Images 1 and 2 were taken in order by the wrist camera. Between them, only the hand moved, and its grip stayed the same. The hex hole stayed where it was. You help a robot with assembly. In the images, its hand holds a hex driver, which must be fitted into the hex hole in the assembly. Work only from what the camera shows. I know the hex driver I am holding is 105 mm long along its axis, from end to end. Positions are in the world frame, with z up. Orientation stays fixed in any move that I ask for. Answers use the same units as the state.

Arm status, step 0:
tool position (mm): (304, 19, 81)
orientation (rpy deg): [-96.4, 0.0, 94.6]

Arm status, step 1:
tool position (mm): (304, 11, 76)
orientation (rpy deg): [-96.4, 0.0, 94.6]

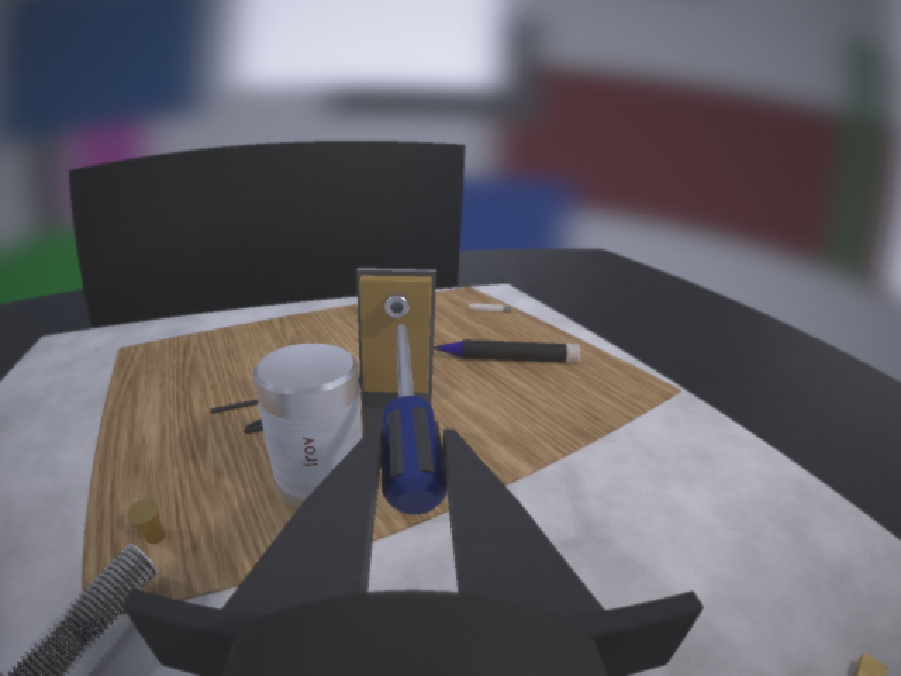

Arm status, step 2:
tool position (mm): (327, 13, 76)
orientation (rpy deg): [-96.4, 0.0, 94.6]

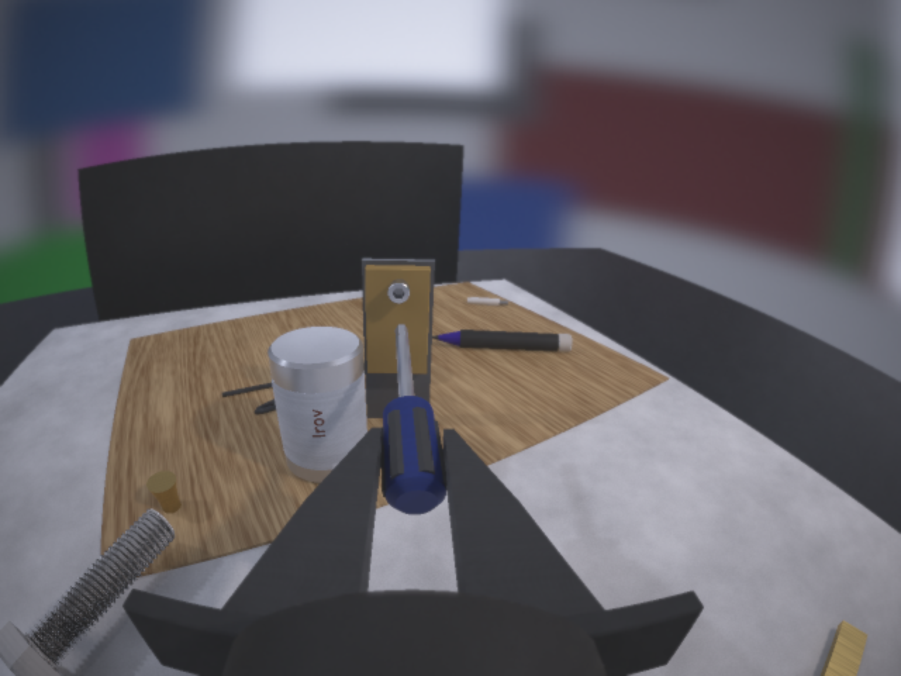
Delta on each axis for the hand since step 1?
(23, 2, 0)
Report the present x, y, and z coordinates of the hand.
(327, 13, 76)
